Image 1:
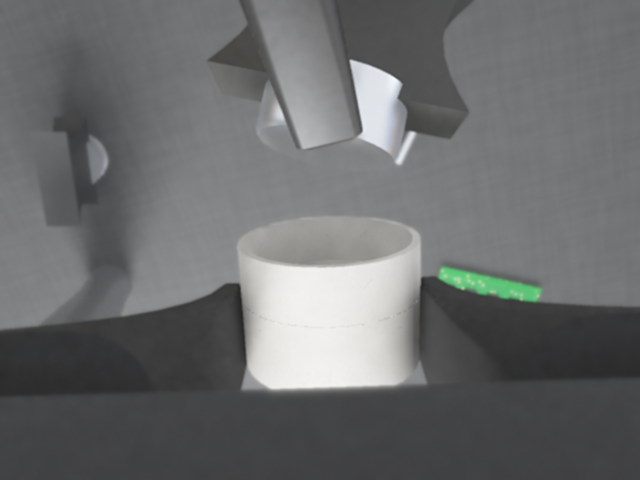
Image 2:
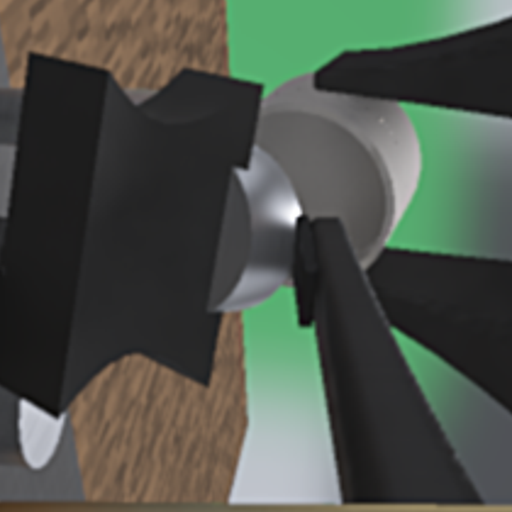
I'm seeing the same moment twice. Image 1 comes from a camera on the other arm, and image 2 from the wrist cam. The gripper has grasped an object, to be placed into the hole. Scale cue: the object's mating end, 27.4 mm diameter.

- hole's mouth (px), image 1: (328, 238)
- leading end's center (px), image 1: (325, 150)
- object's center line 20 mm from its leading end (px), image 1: (346, 50)
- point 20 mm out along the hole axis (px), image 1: (324, 130)
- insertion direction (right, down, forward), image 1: [0.04, 0.96, 0.29]
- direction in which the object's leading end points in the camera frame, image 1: [-0.20, 0.97, -0.11]
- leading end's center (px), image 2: (235, 225)
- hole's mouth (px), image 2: (295, 199)
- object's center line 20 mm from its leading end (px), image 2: (148, 230)
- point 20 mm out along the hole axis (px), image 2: (260, 240)
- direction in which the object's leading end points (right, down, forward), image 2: [0.71, -0.05, 0.70]
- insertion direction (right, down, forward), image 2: [0.40, -0.37, 0.84]
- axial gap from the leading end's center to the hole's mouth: 15.7 mm
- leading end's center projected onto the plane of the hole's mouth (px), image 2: (264, 194)
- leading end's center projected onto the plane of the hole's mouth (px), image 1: (328, 230)

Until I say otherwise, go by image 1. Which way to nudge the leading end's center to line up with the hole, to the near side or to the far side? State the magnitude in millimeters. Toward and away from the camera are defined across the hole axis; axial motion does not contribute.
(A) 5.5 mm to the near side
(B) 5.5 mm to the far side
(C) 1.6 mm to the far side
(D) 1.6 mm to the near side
A

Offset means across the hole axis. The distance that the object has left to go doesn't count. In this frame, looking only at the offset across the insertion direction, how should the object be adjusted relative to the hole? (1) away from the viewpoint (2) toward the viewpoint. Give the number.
2

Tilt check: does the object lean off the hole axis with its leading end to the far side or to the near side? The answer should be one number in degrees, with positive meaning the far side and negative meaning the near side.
-24

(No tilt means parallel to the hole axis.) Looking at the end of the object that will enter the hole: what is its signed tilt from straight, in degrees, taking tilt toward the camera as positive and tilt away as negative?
24°

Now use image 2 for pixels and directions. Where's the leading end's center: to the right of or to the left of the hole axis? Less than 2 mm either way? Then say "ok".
left

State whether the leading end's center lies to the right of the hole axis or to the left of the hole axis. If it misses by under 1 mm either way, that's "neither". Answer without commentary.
left
